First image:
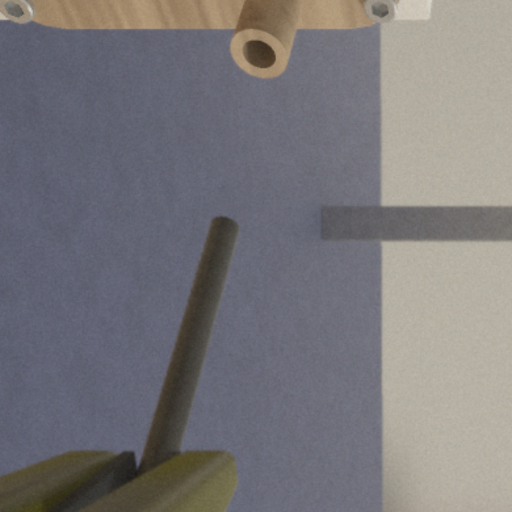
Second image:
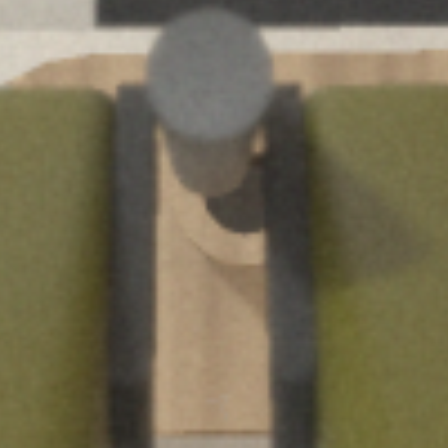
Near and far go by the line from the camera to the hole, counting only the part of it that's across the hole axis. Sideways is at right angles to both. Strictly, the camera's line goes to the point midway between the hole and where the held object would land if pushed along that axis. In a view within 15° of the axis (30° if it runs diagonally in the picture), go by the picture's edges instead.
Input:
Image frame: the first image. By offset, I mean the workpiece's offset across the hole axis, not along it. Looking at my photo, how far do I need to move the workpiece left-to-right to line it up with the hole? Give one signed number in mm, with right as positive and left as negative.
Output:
-2.2 mm
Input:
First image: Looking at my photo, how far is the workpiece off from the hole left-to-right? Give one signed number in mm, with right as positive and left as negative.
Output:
+2.2 mm
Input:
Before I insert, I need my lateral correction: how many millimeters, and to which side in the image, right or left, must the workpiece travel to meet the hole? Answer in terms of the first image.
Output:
2.2 mm, left
